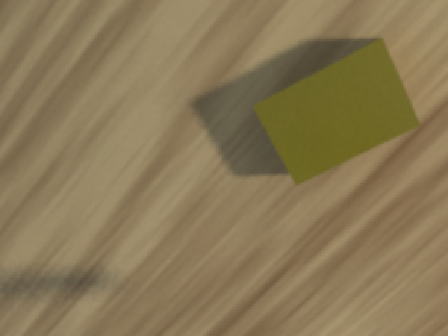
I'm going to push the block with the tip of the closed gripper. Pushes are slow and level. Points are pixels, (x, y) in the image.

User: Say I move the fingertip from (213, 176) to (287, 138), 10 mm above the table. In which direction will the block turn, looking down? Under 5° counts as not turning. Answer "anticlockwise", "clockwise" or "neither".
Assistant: neither
